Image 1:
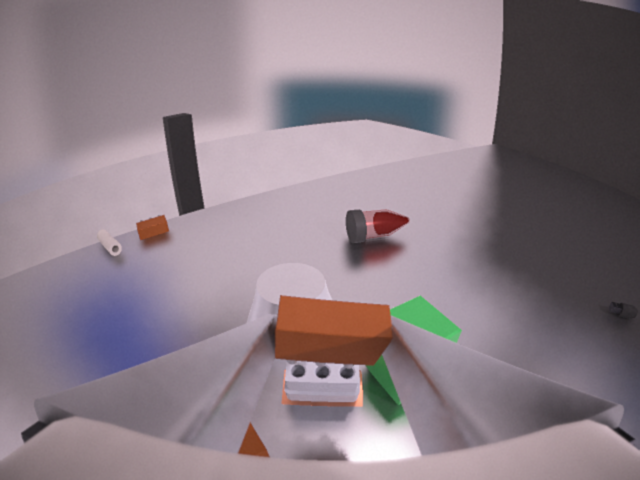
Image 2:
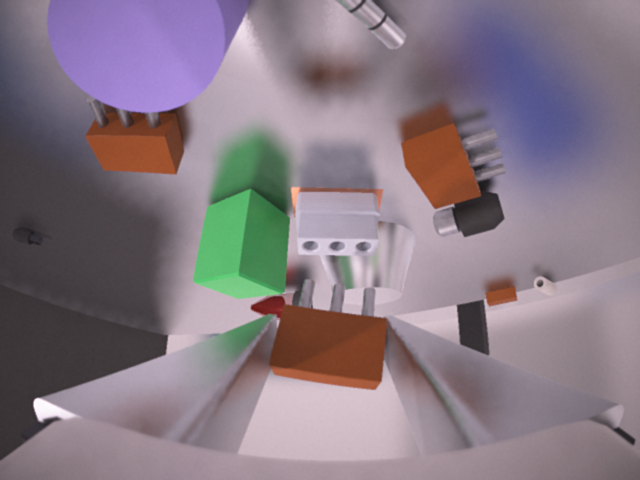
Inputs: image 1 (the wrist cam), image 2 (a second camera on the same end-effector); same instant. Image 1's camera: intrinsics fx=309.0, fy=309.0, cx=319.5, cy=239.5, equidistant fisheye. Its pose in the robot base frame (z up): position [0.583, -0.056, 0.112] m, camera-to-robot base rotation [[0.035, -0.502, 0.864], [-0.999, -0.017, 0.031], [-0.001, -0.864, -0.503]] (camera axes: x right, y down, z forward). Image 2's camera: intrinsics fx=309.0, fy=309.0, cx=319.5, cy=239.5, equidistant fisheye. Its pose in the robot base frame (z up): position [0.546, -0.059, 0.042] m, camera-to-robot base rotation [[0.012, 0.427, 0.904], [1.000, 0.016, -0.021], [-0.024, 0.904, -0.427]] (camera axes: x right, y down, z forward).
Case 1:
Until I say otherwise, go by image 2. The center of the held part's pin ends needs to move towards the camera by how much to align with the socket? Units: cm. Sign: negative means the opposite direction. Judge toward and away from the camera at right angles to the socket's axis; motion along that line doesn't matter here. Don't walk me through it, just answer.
-0.5

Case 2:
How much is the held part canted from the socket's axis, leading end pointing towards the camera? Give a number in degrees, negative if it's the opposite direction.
-0.5

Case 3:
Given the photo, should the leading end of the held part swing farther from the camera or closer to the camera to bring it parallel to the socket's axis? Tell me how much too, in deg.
Closer, 0.5 degrees

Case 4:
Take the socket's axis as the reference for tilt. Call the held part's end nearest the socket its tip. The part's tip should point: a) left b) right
a

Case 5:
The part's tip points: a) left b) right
b
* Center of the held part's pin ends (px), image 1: [320, 361]
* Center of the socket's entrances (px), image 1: [322, 371]
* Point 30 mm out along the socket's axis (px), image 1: [322, 345]
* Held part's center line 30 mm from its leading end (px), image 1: [332, 328]
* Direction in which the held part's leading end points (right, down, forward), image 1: [-0.13, 0.70, 0.70]
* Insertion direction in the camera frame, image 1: [0.01, 0.71, 0.70]
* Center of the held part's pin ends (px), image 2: [339, 286]
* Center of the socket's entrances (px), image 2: [337, 247]
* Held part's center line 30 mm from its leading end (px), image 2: [328, 358]
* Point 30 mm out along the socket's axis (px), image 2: [337, 306]
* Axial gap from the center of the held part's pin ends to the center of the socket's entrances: 2.3 cm
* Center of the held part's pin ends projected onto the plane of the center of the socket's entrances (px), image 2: [339, 240]
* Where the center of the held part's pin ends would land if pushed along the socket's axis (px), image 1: [320, 380]

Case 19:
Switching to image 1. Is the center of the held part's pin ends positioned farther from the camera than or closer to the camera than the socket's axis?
Closer
